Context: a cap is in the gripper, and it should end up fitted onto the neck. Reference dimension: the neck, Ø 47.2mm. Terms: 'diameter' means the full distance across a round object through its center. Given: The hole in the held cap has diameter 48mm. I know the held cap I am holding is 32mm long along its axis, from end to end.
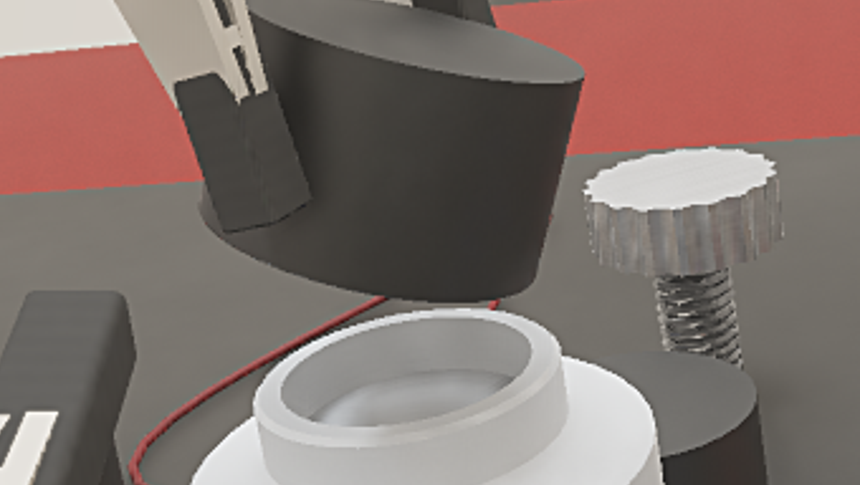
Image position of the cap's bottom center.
[369, 237]
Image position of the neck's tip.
[406, 367]
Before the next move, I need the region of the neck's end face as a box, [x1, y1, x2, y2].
[259, 308, 553, 438]
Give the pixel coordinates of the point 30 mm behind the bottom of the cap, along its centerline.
[411, 44]
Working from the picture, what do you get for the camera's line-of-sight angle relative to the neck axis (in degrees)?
67°
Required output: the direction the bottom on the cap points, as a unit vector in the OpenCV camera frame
[-0.22, 0.96, 0.17]
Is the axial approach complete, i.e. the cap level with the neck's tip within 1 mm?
no
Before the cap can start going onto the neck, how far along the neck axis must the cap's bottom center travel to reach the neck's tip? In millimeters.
21 mm
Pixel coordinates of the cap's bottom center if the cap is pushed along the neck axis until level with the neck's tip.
[392, 366]
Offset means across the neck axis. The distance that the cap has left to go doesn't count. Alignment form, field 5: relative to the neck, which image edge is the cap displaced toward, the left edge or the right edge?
Left edge
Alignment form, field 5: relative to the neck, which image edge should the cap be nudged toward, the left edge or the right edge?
Right edge
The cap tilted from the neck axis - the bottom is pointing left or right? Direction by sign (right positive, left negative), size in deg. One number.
-22
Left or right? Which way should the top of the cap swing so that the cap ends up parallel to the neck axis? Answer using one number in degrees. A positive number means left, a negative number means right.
22
